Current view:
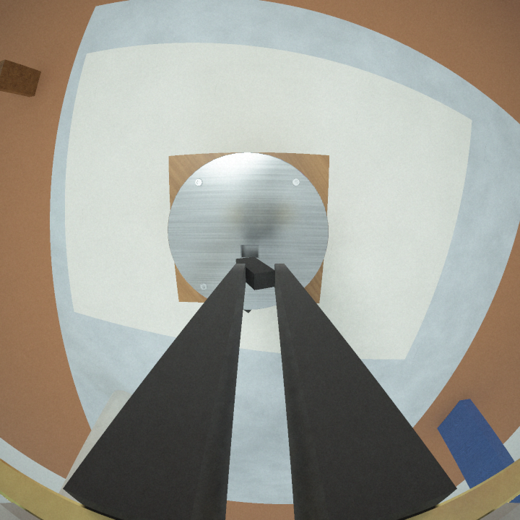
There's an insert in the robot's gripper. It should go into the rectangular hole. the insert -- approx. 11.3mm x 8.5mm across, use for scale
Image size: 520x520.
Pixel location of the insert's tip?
(245, 264)
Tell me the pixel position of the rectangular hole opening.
(249, 251)
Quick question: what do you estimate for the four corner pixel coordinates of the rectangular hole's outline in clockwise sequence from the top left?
(241, 245), (258, 245), (258, 258), (241, 257)
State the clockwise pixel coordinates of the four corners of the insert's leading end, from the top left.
(235, 258), (254, 256), (254, 270), (236, 272)
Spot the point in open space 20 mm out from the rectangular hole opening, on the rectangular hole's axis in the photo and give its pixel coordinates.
(248, 260)
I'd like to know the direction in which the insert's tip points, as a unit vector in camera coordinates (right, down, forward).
[-0.38, -0.25, 0.89]
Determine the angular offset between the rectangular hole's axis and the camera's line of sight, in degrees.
17
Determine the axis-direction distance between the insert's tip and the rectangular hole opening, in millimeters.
34.1
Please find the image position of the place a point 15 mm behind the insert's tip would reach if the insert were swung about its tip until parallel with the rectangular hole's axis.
(243, 274)
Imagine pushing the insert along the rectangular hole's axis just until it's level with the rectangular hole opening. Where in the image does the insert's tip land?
(247, 248)
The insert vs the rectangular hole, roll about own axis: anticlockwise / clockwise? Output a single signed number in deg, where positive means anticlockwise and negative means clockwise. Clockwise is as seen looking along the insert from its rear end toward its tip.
0
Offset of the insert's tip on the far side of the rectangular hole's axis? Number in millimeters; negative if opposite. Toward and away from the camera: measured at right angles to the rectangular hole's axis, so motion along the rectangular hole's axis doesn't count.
-2.0
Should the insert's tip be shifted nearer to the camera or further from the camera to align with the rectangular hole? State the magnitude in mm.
2.0 mm further
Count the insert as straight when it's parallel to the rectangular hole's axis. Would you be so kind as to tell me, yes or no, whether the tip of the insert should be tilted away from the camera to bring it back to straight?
No
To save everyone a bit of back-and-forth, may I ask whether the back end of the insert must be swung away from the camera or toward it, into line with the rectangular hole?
Away
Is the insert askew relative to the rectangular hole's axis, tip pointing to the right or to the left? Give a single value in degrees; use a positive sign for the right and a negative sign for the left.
-22
